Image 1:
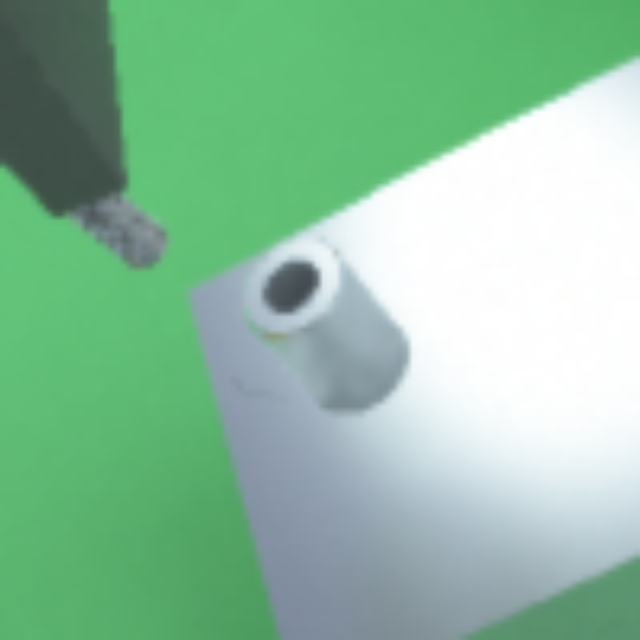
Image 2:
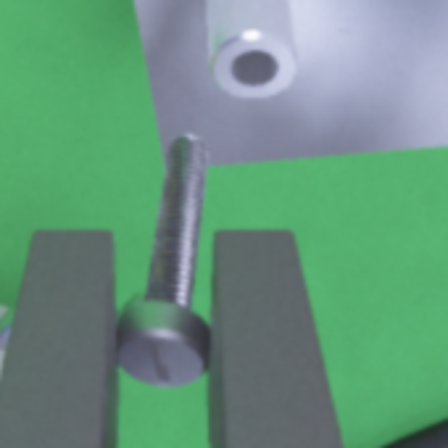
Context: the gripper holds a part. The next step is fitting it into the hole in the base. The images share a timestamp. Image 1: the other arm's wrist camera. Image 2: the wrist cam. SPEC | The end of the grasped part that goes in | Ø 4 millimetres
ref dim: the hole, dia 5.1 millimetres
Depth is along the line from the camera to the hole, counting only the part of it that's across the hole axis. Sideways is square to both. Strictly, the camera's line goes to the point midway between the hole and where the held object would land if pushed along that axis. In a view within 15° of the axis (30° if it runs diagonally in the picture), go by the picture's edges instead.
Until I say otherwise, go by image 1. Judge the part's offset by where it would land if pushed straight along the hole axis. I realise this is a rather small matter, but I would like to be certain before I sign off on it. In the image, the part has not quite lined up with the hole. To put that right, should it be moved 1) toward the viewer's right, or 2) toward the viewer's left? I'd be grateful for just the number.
1

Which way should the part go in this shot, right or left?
It should go right.

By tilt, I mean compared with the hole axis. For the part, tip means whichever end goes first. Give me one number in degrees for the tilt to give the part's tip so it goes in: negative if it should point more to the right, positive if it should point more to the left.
+7°
